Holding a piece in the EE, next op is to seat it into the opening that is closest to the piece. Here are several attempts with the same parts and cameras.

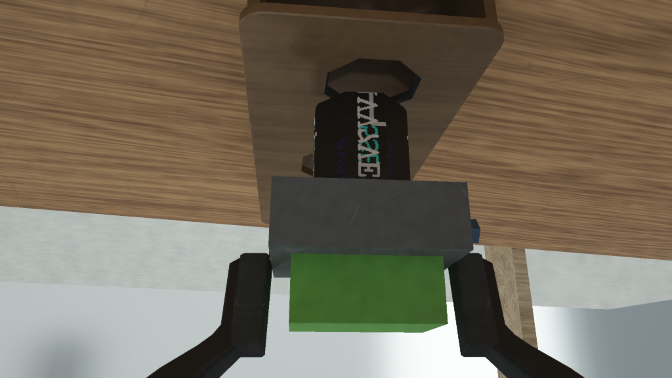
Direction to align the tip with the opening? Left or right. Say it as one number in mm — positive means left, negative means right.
-3.8
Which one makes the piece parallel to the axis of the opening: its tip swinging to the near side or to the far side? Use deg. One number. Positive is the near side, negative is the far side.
0
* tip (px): (359, 114)
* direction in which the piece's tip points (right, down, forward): [0.00, -0.93, 0.36]

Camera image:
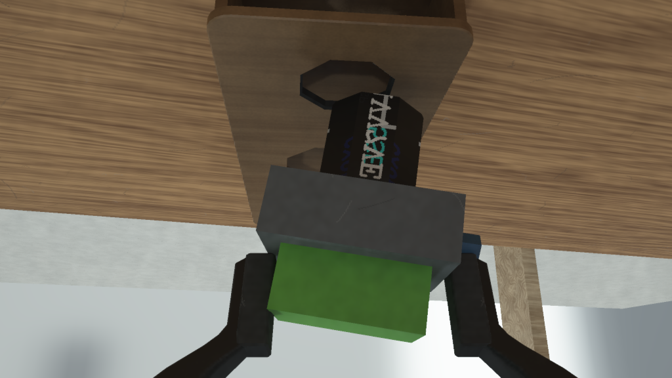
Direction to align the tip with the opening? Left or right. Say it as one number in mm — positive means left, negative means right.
8.8
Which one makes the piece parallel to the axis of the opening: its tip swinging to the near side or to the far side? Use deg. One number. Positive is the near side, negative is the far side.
1
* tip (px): (377, 116)
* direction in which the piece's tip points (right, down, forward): [0.16, -0.92, 0.36]

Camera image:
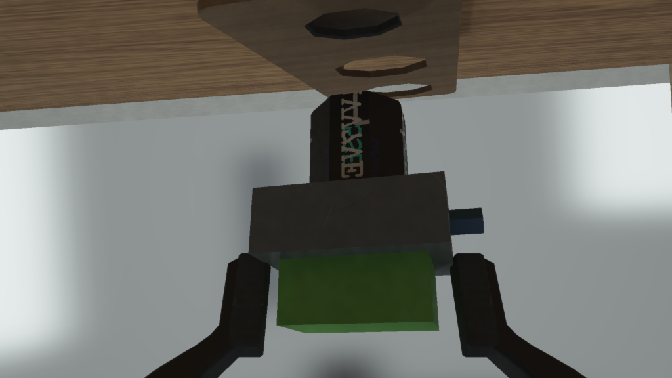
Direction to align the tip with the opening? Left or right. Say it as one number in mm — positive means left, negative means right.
-0.3
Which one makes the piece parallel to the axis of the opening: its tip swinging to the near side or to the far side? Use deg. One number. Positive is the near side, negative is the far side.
22
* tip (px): (358, 114)
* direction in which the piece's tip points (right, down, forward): [0.00, -0.93, 0.36]

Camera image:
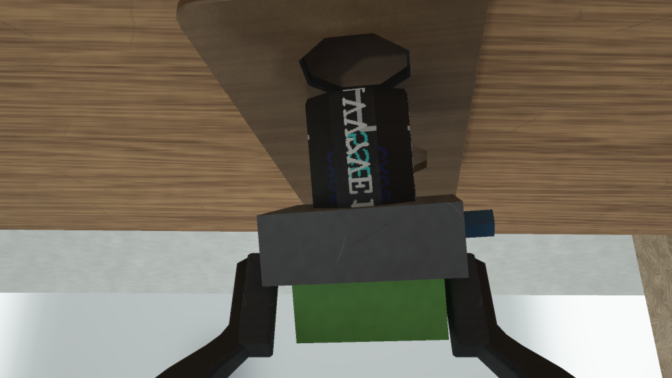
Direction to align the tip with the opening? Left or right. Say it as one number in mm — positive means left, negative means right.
0.3
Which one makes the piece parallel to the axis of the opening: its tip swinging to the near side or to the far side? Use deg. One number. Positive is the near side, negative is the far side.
-22
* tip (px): (357, 96)
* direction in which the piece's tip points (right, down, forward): [-0.08, -1.00, -0.01]

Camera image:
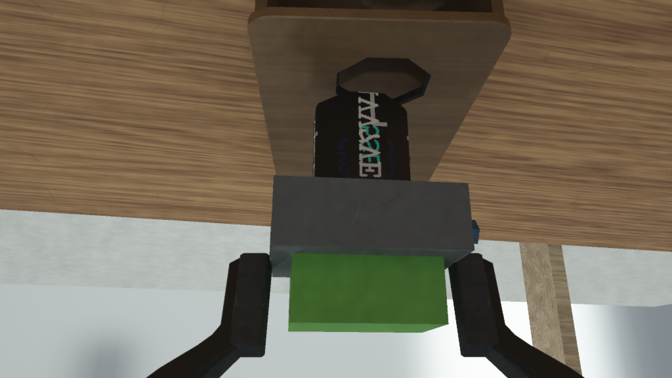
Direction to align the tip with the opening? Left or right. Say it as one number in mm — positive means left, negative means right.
-6.9
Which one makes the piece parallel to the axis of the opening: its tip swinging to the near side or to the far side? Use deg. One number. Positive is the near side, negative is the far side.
0
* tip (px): (359, 114)
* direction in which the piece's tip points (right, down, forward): [0.00, -0.93, 0.36]

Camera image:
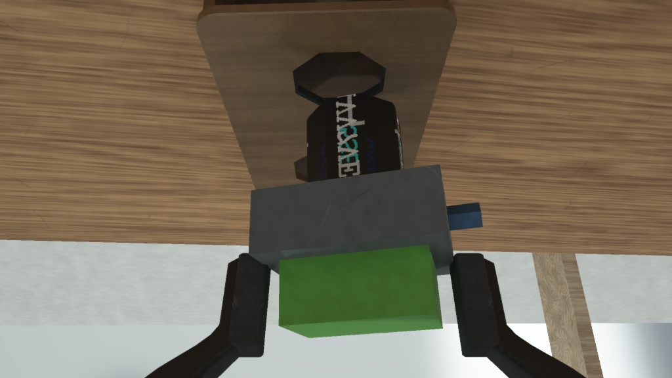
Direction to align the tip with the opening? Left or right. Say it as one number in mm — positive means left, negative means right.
3.7
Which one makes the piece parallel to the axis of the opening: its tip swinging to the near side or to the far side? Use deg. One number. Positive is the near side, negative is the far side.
0
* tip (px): (353, 118)
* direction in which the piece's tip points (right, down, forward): [-0.03, -0.91, 0.41]

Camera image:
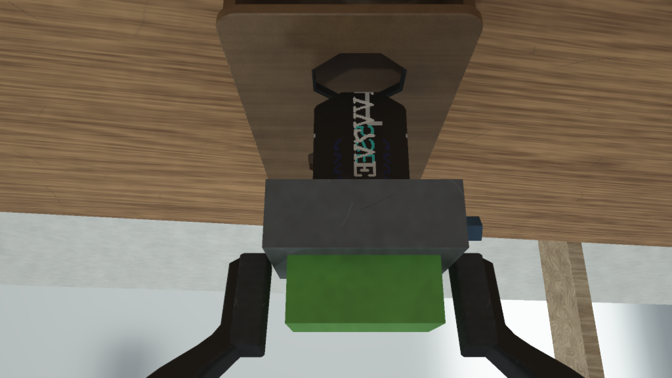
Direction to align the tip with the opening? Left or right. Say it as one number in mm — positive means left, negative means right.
0.0
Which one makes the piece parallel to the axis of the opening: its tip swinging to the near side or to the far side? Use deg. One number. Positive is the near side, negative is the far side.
0
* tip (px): (359, 114)
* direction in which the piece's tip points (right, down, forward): [0.00, -0.93, 0.36]

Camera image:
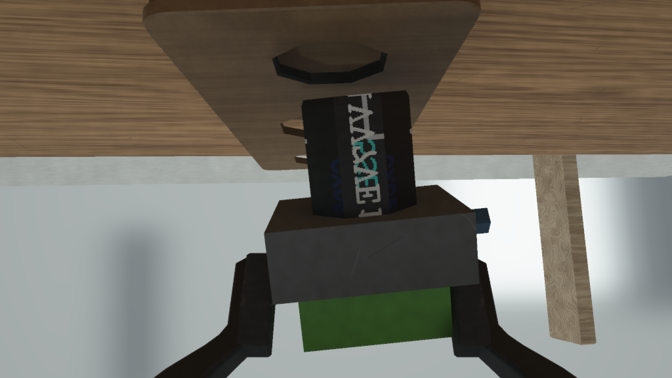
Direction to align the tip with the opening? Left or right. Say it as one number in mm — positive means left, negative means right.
5.4
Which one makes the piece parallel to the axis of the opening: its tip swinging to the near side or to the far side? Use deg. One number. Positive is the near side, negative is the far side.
-17
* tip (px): (353, 95)
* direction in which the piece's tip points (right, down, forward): [-0.10, -0.98, -0.16]
